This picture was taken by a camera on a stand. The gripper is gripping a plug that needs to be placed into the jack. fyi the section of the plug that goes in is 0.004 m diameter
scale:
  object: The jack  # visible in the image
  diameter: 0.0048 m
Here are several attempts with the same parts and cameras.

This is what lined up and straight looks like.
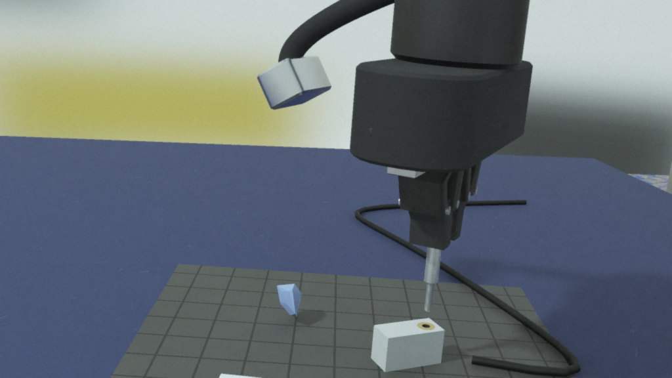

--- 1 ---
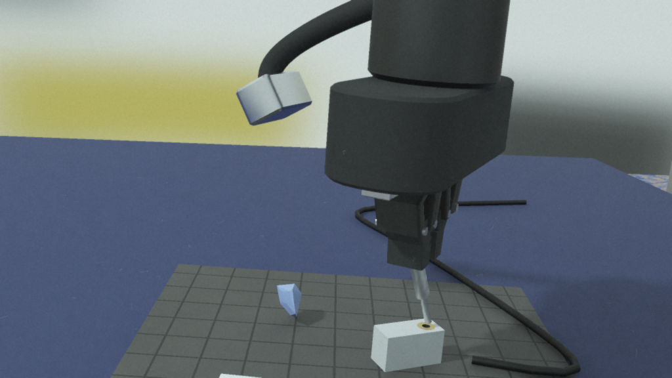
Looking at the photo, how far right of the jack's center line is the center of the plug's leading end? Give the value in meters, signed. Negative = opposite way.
0.0011
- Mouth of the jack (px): (426, 326)
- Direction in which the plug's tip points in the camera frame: [0.21, 0.90, 0.37]
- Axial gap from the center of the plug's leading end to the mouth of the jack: 0.0023 m

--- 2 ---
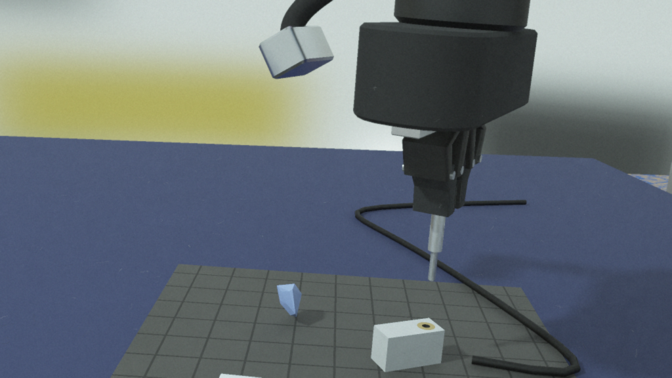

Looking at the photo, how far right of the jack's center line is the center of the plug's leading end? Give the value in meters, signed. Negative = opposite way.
0.0002
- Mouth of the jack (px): (426, 326)
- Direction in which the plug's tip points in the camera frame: [-0.07, 0.97, 0.25]
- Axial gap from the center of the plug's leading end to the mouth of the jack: 0.0279 m
